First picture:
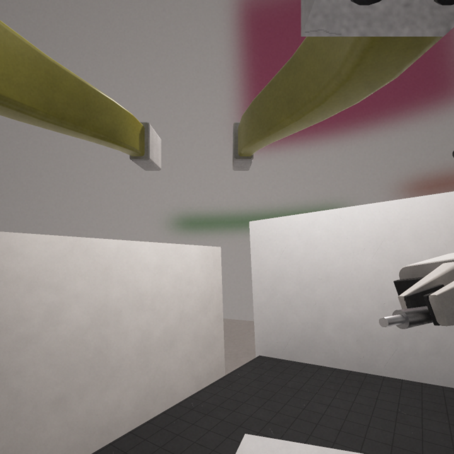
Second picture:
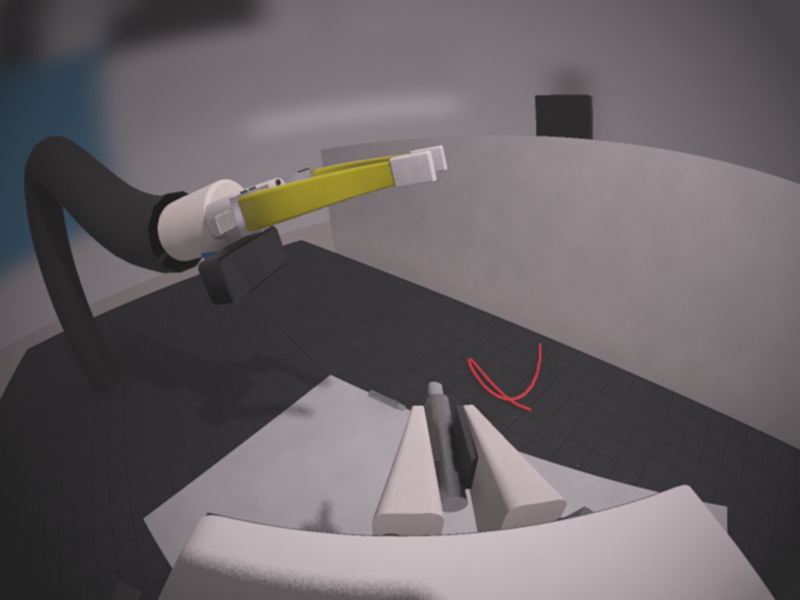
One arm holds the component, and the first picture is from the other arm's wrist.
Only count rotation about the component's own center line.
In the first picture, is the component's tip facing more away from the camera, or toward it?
toward
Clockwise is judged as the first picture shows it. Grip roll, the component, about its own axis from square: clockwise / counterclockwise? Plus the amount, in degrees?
16 degrees counterclockwise
